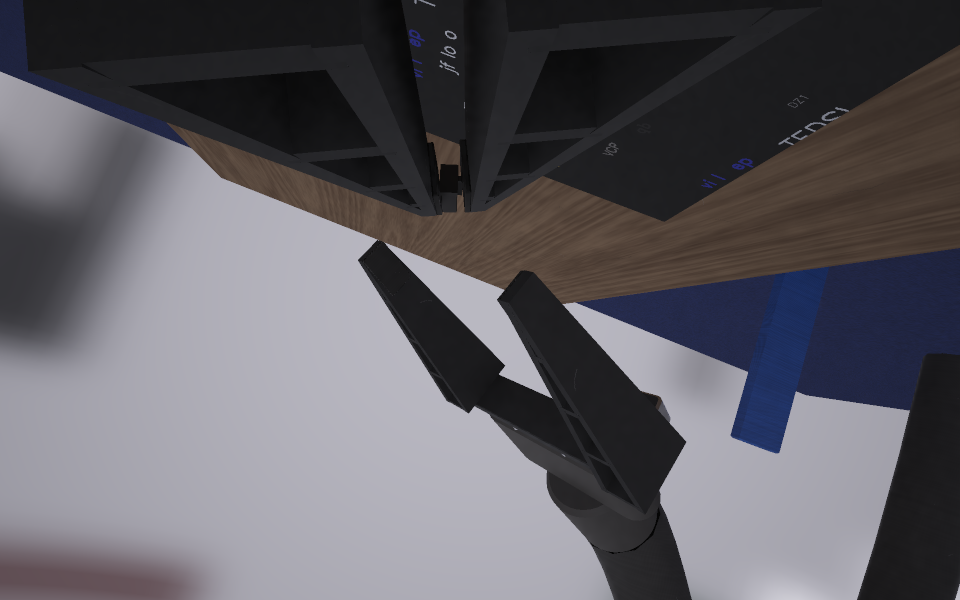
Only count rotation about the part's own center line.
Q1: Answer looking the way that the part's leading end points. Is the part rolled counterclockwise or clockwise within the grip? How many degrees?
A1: Clockwise, 7 degrees
